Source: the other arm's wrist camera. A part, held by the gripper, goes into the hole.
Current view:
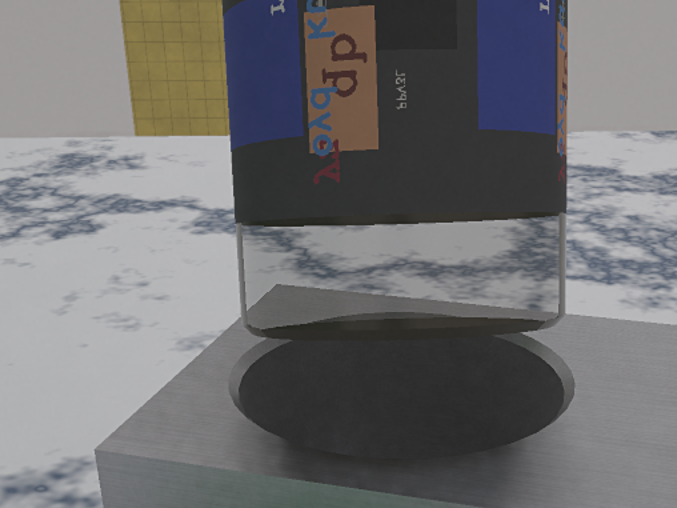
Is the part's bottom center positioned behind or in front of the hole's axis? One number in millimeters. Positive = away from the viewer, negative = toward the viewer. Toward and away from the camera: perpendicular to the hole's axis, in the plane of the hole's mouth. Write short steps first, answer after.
Bottom at [403, 327], hole at [401, 375]
Gap along the axis ≈ 12.1 mm
Pushed straight in, it lands at [402, 381]
Its miss has a component of 6.8 px toward the viewer
Scale that way ≈ 2.02 px/mm
Offset = 6.8 / 2.02 = 3.4 mm
Answer: -3.4
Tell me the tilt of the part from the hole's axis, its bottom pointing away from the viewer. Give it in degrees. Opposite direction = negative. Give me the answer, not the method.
-18
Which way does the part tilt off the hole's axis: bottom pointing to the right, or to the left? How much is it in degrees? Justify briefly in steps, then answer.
Bottom at [403, 327]
50 mm back along its center line: [396, 64]
If it were straight, that would be at [405, 64]
The difference has a component of 10.0 px to the left
At about 5.41 px/mm, that's 10.0 / 5.41 = 1.8 mm
Its tail end leans asin(1.8 / 50) = 2° that way, so its bottom points to the right
Answer: right, 2°
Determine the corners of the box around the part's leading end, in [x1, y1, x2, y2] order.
[252, 317, 555, 340]
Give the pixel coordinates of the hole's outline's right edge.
[563, 376]
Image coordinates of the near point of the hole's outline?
[400, 453]
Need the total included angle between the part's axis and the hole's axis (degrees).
18°
